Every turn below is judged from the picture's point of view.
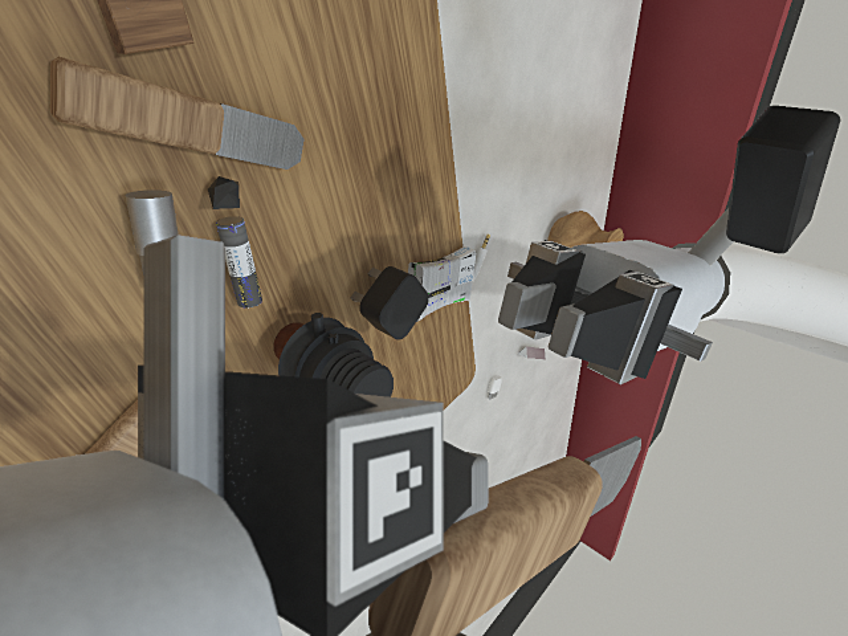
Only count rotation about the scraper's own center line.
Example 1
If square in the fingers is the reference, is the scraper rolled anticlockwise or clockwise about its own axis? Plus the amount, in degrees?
Clockwise, 22°

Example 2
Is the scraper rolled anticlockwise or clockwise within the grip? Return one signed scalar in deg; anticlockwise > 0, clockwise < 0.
-22
